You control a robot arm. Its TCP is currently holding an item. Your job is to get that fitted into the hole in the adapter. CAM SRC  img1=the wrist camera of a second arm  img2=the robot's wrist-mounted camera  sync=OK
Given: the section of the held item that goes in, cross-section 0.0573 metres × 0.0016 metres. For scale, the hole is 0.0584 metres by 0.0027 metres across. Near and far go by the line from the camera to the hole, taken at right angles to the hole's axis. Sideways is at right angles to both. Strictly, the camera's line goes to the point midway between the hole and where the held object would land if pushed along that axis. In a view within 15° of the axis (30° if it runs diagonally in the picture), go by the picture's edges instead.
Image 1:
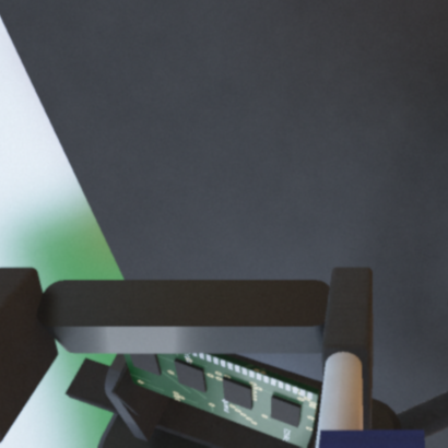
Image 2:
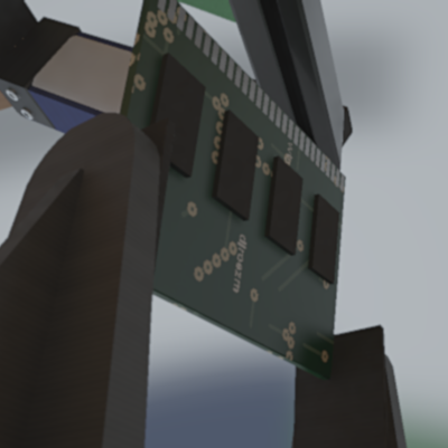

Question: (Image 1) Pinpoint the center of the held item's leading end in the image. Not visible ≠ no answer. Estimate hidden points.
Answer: [214, 353]

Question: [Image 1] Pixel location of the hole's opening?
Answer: [202, 329]

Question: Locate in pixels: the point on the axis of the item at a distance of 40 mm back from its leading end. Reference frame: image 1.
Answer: [221, 411]

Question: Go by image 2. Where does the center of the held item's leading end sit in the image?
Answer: [265, 96]

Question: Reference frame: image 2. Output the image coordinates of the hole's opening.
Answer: [285, 63]

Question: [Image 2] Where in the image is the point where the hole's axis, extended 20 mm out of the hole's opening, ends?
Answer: [275, 152]

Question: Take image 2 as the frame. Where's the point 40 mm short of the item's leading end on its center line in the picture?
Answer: [237, 321]

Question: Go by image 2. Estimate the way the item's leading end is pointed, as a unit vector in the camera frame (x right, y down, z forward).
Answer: [0.11, -0.94, 0.32]

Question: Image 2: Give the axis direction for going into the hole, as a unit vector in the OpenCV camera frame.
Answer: [0.10, -0.88, 0.46]

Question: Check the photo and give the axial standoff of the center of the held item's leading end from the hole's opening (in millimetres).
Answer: 9.1 mm

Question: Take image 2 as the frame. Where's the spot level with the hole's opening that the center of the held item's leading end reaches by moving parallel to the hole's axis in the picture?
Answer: [270, 58]

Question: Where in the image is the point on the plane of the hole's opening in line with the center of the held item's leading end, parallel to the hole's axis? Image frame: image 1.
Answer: [207, 338]

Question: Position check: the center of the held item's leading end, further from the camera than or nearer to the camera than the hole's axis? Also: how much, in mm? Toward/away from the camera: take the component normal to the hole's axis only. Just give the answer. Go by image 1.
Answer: Nearer, 2.9 mm

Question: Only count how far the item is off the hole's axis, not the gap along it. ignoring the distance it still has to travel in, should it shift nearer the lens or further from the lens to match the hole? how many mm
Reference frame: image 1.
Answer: further from the lens, 2.9 mm

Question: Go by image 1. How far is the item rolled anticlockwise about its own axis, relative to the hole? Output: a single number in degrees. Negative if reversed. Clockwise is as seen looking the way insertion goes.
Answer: 18
